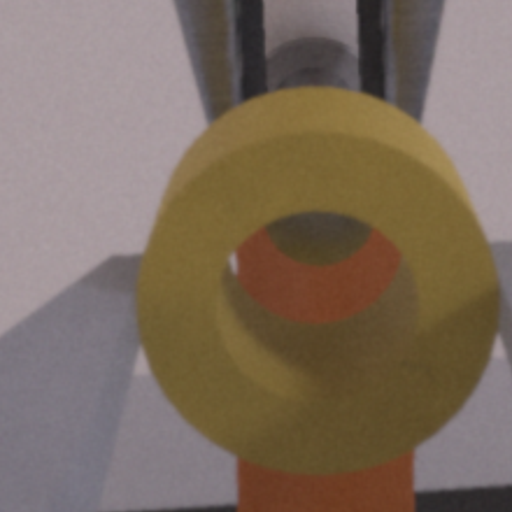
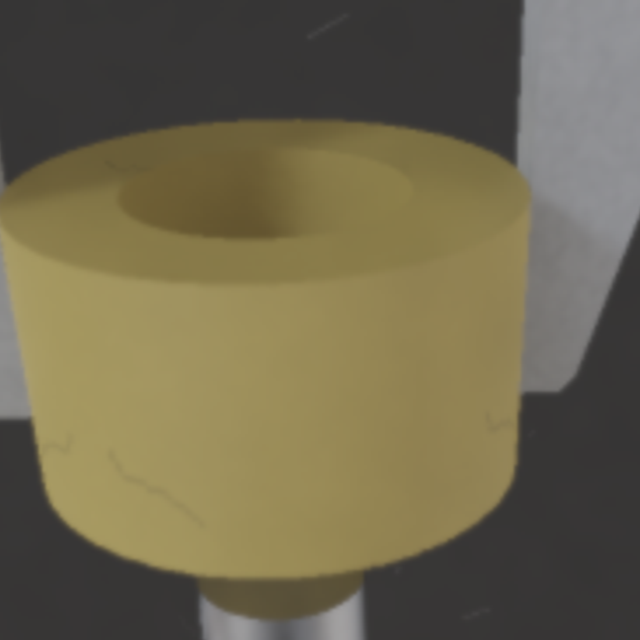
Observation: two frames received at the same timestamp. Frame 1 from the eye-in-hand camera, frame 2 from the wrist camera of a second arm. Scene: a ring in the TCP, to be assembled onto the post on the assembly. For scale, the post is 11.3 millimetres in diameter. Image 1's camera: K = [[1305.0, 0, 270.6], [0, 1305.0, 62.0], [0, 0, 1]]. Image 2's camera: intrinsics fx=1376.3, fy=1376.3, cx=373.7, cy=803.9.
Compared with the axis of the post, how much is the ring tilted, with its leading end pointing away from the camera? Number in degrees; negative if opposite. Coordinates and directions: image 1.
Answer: -0.1
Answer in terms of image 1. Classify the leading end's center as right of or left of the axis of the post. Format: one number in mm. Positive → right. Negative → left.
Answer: -0.5
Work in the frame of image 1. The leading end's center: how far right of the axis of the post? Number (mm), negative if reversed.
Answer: -0.5
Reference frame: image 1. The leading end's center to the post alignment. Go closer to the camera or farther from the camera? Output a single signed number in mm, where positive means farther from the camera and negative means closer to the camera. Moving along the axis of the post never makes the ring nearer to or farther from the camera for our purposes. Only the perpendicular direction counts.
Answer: 0.0
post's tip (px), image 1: (319, 212)
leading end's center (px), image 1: (315, 240)
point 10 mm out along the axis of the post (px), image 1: (320, 246)
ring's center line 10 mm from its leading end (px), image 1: (316, 279)
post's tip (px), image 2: (281, 575)
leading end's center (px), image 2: (281, 460)
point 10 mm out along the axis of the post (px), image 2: (271, 436)
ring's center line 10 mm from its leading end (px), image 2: (272, 303)
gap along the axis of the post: 8.3 mm
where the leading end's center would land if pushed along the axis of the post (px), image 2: (288, 574)
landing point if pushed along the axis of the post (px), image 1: (313, 212)
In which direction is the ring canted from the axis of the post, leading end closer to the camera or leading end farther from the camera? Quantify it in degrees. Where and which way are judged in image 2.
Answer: 0.1° closer
